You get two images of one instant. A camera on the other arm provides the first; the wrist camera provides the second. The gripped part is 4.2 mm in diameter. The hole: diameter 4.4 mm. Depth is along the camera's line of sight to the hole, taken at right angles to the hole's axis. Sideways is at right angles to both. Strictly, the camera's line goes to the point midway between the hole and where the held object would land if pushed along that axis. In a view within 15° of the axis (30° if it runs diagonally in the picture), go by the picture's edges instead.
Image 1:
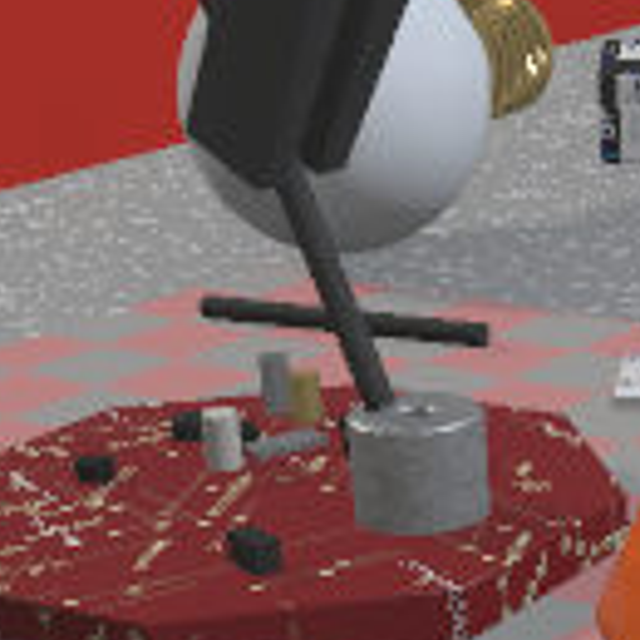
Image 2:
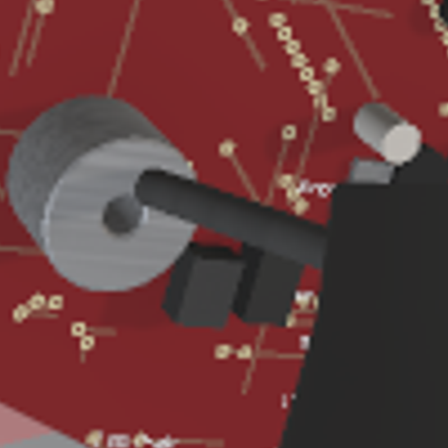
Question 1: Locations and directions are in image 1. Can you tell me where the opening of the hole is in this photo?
[415, 410]

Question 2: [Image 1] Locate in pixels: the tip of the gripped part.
[382, 408]

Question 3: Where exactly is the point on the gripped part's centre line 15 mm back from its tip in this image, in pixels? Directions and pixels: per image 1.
[336, 295]

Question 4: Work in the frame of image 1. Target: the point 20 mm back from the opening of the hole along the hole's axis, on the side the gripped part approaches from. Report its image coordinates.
[403, 254]

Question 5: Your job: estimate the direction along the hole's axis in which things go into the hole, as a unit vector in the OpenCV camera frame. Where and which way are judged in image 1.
[0.02, 0.92, 0.39]

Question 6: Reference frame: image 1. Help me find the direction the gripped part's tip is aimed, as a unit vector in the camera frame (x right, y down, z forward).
[0.34, 0.91, 0.24]

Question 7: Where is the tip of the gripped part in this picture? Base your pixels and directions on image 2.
[150, 186]

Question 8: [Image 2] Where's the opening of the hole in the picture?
[124, 216]

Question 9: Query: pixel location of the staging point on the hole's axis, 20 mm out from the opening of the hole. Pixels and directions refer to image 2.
[194, 298]

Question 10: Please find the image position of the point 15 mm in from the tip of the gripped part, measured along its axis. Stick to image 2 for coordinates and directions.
[247, 221]

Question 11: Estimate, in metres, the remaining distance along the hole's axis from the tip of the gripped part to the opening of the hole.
0.0009 m

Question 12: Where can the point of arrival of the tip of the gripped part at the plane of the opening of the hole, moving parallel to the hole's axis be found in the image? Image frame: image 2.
[147, 183]

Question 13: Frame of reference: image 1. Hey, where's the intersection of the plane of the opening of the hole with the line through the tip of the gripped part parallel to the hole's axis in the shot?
[382, 414]

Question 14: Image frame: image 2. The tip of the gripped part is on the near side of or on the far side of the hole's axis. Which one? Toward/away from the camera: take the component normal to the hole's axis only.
near side

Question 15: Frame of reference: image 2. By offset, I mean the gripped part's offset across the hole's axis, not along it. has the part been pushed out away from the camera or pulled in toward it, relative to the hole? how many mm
pulled in toward the camera, 1.2 mm

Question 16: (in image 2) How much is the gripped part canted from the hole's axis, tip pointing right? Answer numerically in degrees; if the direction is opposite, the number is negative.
-19

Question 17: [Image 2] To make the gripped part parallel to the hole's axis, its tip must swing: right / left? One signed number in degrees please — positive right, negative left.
19

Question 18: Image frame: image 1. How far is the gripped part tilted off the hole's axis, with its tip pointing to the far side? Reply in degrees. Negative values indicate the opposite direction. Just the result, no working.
-11

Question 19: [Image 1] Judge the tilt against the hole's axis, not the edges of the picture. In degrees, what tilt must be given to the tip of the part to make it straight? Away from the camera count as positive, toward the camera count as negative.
+11°
